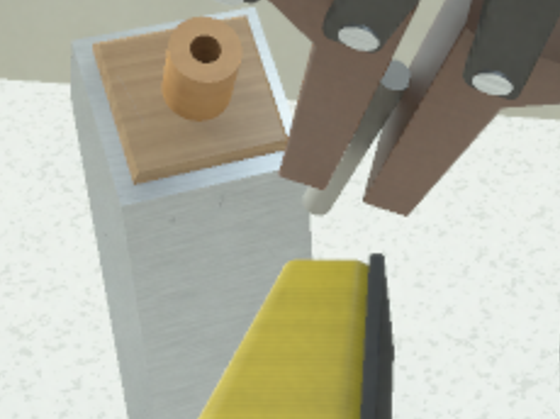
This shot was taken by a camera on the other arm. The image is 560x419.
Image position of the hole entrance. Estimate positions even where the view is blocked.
(205, 49)
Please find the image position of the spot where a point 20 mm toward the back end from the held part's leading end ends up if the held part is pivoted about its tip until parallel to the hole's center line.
(340, 156)
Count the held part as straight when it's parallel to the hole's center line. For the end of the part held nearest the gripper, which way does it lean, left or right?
right
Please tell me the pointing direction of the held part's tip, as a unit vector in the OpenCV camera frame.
[-0.36, 0.40, 0.84]
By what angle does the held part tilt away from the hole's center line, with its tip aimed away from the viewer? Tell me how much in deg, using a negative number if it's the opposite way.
-7
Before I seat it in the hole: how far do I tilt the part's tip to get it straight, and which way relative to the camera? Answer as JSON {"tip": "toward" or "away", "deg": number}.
{"tip": "away", "deg": 7}
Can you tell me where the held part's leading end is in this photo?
(317, 202)
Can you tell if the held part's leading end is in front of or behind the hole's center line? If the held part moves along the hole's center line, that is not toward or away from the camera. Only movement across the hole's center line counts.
In front
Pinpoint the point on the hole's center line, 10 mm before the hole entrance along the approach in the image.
(211, 21)
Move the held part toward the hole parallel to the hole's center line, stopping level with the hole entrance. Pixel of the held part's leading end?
(314, 207)
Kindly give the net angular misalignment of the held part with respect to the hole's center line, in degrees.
8°
